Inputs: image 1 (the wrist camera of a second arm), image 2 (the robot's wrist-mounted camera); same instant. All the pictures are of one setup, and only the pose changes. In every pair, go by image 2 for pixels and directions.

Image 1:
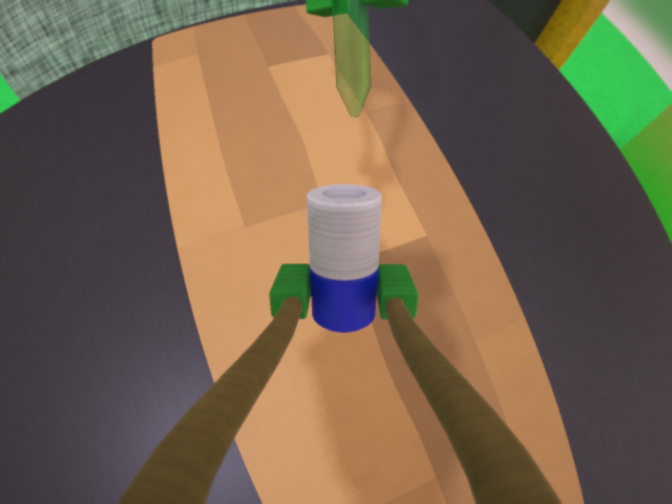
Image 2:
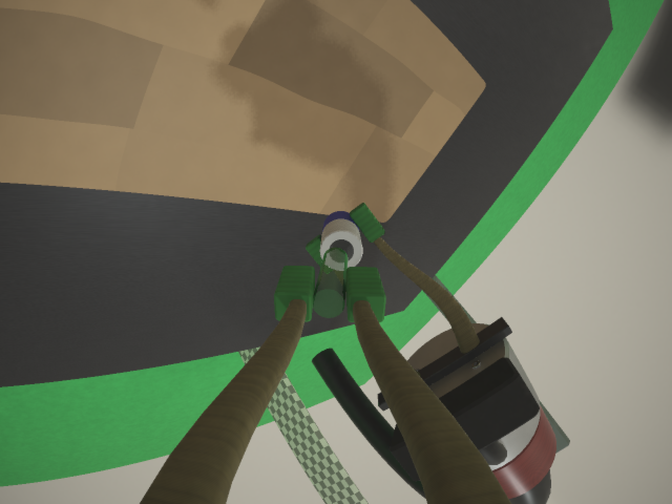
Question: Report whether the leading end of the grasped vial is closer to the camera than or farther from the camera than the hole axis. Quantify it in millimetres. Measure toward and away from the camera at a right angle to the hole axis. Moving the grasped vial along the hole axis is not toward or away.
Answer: 6.4 mm closer
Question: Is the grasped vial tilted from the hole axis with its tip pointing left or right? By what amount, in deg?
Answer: 3° right
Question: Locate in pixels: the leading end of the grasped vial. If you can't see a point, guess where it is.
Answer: (336, 251)
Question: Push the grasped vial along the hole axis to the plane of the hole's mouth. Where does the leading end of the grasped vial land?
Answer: (336, 236)
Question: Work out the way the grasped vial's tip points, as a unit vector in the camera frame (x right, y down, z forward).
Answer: [0.06, -0.34, 0.94]
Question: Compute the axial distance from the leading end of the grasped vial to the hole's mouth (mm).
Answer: 17.3

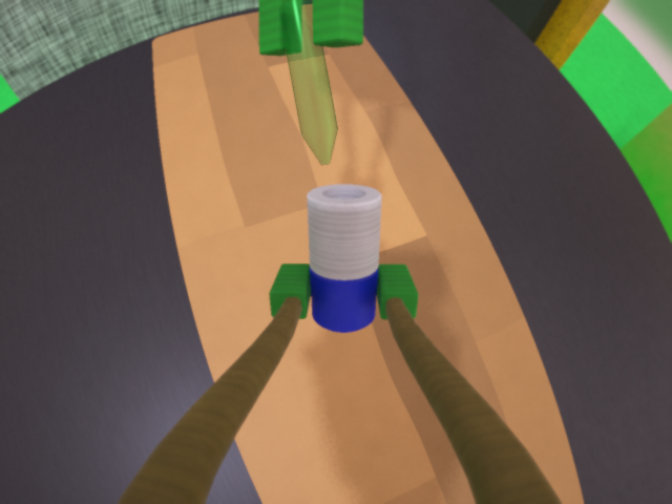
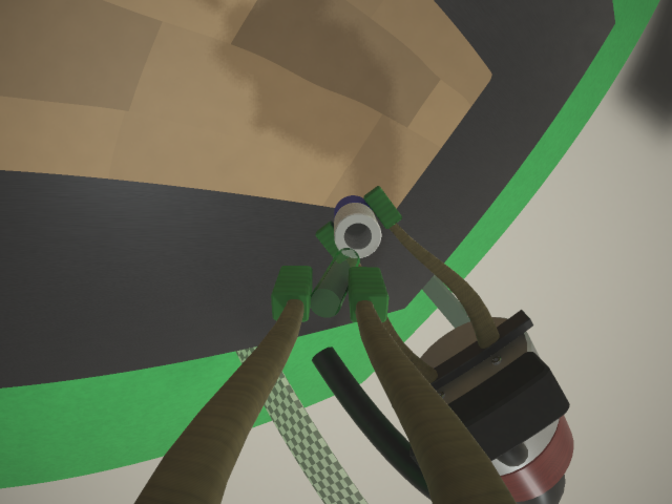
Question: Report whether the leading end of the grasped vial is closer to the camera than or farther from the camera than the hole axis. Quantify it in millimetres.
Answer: 2.9 mm farther
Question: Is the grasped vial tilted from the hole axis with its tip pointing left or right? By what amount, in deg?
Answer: 13° right
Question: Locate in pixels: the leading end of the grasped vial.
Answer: (351, 251)
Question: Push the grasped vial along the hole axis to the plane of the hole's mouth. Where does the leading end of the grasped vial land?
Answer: (350, 245)
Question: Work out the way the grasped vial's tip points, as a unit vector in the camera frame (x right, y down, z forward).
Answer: [0.21, -0.34, 0.92]
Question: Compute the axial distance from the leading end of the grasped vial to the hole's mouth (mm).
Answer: 7.0

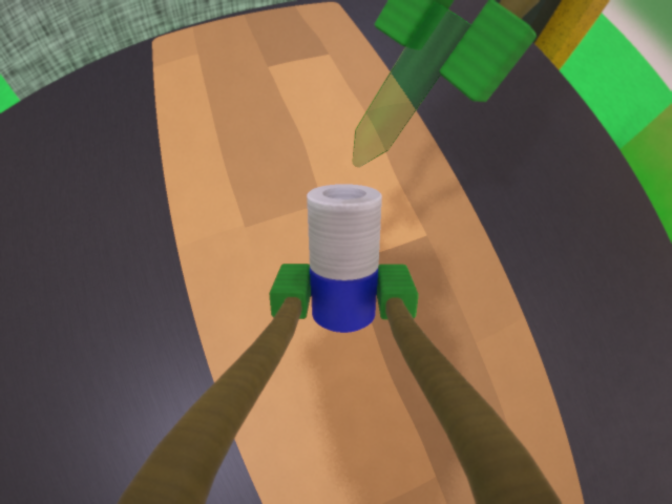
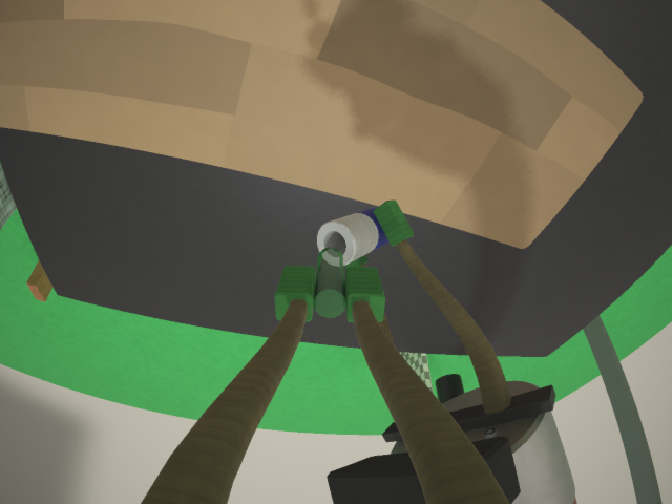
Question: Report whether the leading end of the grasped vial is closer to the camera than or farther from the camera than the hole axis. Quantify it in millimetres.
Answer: 2.9 mm closer
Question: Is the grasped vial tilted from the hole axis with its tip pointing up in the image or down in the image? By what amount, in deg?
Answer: 18° up
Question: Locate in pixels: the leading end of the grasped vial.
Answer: (330, 251)
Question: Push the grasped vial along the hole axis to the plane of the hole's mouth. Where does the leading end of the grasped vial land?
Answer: (342, 246)
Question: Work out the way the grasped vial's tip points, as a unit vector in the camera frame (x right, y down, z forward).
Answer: [-0.01, -0.35, 0.94]
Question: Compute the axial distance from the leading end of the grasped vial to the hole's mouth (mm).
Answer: 7.2

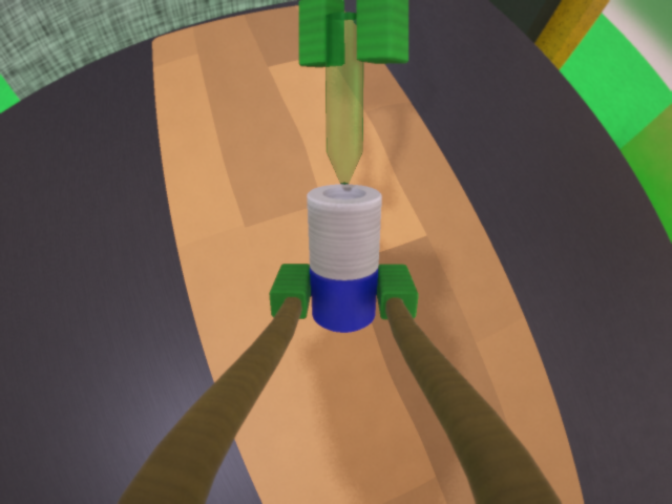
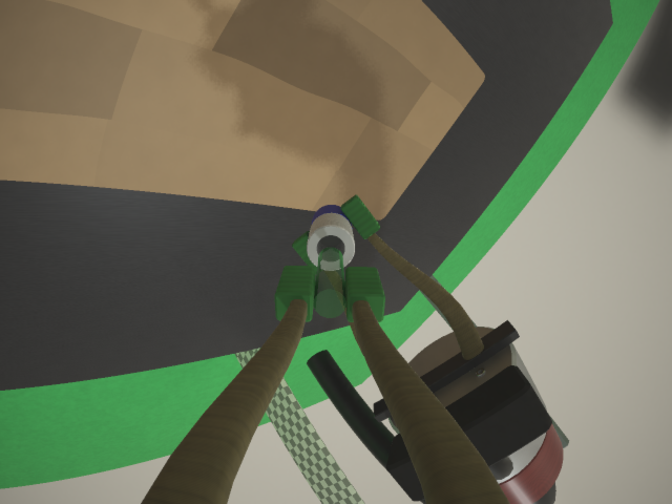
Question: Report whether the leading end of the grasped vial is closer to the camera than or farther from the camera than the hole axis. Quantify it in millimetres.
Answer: 0.0 mm
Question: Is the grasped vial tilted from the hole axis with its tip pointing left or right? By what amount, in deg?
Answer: 0°
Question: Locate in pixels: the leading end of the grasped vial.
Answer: (330, 251)
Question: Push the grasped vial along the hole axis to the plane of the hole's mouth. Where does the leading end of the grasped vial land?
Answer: (330, 248)
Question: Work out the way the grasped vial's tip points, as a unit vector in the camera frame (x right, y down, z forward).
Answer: [-0.01, -0.35, 0.94]
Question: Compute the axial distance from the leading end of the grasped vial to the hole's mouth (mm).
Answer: 2.3

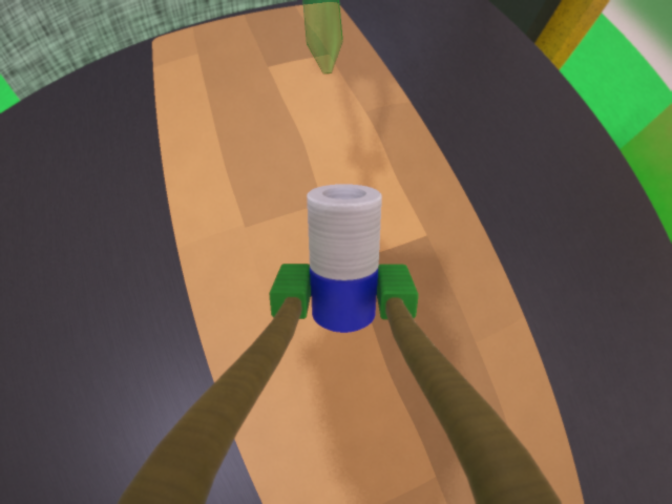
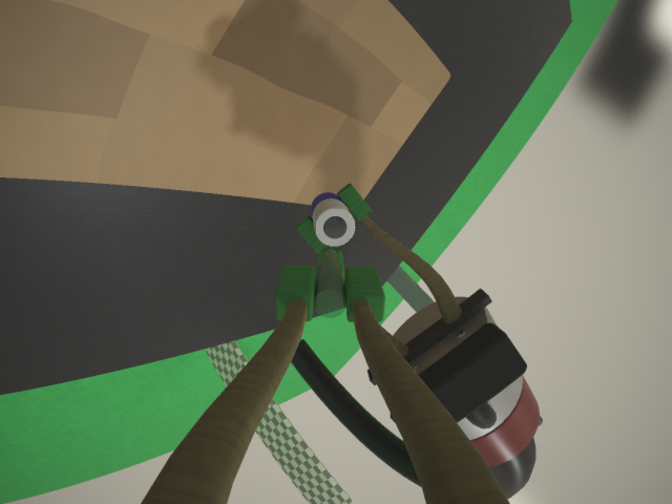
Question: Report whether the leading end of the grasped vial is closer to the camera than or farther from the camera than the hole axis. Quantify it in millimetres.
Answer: 1.5 mm closer
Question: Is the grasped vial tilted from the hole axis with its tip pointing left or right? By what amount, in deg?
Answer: 6° right
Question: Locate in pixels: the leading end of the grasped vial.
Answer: (330, 251)
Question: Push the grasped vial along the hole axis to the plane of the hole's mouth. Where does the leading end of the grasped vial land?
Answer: (323, 227)
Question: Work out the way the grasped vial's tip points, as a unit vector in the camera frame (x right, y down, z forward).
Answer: [-0.01, -0.35, 0.94]
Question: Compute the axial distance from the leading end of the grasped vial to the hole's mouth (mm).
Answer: 27.7

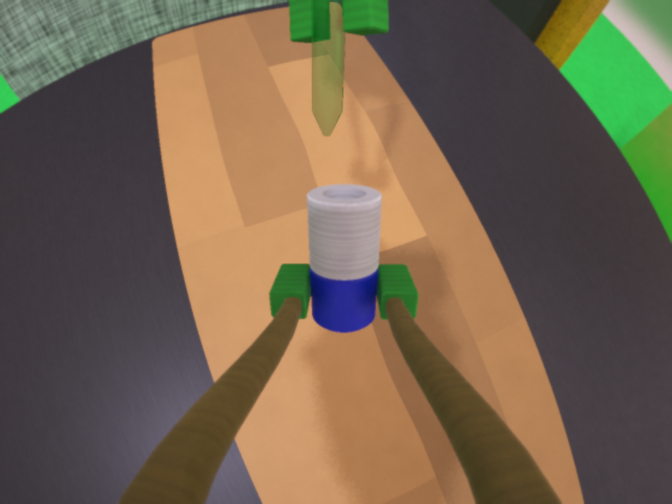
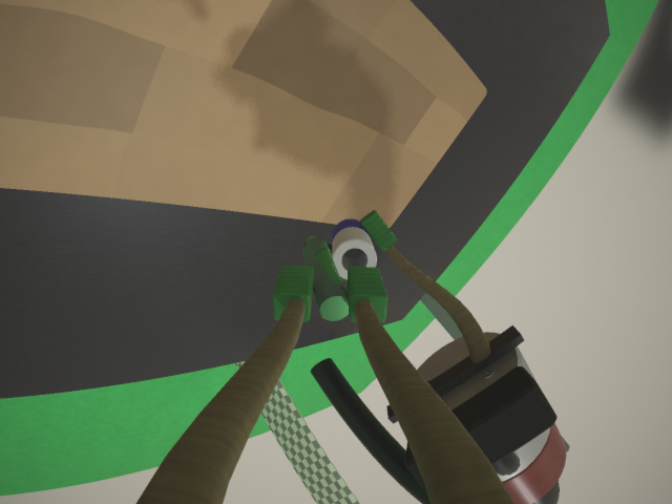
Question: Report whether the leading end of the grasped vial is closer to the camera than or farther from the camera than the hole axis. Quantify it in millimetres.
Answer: 12.8 mm closer
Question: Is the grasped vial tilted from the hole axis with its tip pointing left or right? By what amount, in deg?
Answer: 11° left
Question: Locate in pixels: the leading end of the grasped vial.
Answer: (311, 238)
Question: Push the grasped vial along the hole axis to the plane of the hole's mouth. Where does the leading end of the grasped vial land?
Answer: (313, 229)
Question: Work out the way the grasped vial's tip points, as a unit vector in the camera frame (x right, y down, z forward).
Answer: [-0.22, -0.50, 0.84]
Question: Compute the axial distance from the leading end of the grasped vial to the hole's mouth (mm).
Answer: 11.4
